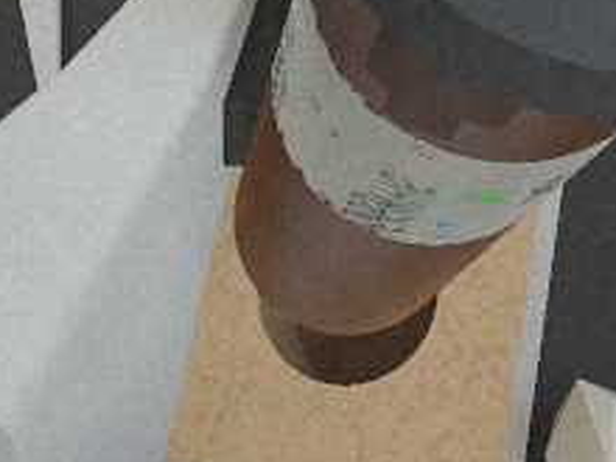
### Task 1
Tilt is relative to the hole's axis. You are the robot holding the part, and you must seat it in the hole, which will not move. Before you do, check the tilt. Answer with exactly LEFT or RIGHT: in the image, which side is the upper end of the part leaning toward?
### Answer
RIGHT

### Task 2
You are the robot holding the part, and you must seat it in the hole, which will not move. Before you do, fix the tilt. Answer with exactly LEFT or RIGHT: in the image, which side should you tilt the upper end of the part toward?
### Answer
LEFT

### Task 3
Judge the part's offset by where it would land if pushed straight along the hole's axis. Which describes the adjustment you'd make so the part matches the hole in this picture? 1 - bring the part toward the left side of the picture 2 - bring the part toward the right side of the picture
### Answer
1

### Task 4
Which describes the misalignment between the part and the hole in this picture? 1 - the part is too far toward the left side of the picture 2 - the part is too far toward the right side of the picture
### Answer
2

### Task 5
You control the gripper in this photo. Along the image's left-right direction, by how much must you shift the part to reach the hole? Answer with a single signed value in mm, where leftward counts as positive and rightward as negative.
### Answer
+6.1 mm

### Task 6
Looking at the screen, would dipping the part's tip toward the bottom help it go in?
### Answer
No

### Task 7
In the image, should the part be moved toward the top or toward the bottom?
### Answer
Bottom
